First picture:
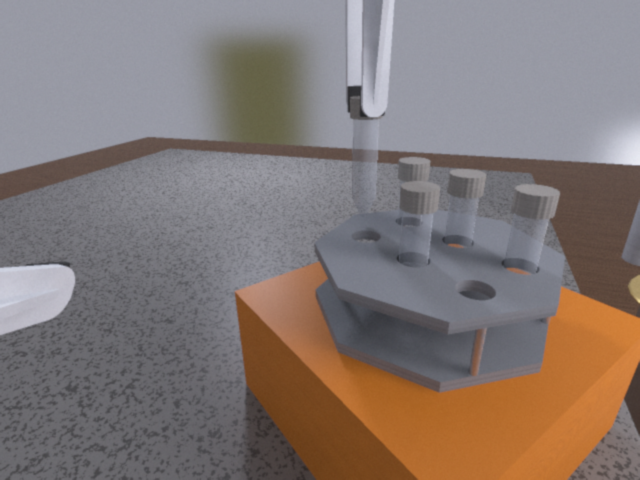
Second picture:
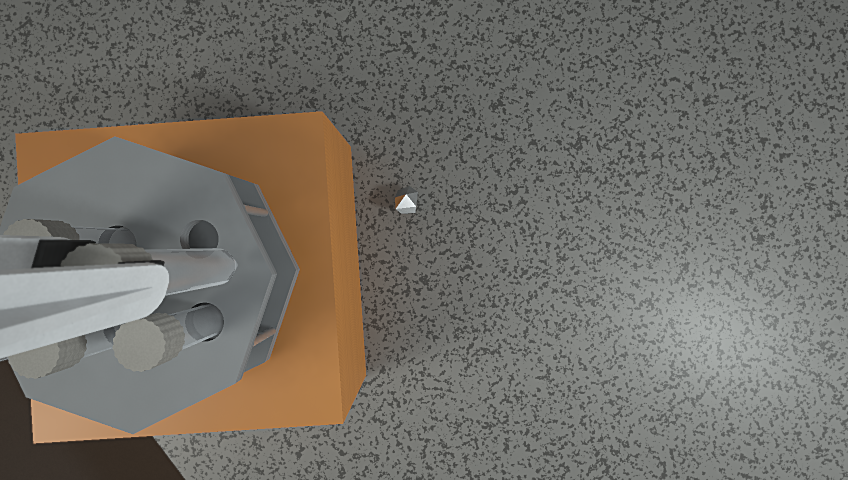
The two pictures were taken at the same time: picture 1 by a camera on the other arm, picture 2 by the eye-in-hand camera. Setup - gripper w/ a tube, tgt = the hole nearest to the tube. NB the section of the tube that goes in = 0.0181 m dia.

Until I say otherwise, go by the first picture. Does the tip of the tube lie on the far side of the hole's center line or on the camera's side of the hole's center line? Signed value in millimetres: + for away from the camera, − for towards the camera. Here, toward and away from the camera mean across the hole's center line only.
26
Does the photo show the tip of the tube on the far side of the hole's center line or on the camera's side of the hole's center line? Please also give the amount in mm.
far side, 26 mm
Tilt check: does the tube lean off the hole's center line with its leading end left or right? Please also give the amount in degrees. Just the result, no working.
0°
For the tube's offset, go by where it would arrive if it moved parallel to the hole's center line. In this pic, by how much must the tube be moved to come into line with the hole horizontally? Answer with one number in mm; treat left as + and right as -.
-3 mm
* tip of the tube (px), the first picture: (363, 215)
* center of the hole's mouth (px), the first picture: (366, 236)
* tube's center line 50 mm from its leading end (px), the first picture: (365, 151)
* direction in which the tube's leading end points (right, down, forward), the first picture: [0.02, 0.91, 0.42]
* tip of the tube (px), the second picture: (233, 264)
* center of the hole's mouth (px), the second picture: (199, 239)
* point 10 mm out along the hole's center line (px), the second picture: (188, 239)
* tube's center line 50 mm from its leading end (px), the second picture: (172, 271)
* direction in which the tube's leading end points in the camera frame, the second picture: [0.01, 0.01, 1.00]
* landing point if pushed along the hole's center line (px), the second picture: (238, 264)
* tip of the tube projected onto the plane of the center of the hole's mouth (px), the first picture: (362, 222)
